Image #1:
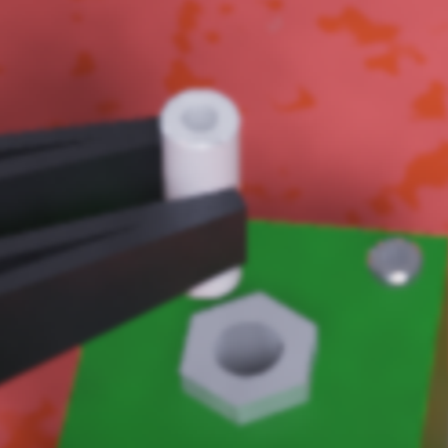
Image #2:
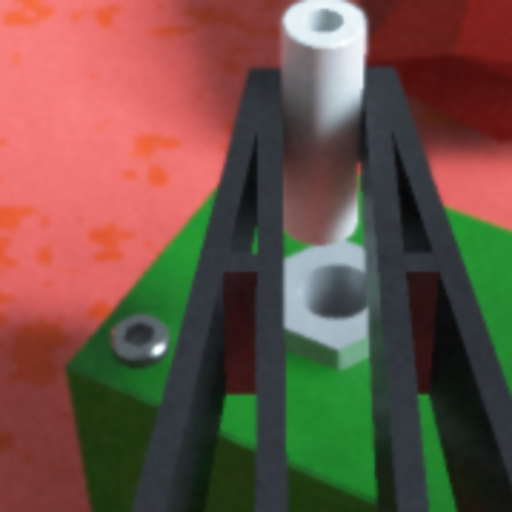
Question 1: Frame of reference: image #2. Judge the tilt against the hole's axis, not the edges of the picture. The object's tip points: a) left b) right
a

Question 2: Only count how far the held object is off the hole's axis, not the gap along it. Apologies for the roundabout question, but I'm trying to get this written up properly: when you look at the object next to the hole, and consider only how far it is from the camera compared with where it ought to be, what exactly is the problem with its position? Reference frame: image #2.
It's too close to the camera

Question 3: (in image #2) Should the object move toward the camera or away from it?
away

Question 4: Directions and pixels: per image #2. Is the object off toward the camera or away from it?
toward

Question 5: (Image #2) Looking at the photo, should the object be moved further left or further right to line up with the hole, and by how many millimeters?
Further right, 1.5 mm

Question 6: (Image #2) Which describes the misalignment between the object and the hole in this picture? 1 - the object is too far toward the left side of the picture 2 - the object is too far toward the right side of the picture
1

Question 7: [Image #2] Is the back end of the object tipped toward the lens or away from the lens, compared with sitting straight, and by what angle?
Away from the lens, 3.5°

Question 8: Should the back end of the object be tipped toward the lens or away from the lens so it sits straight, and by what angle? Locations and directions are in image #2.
Toward the lens, 3.5°
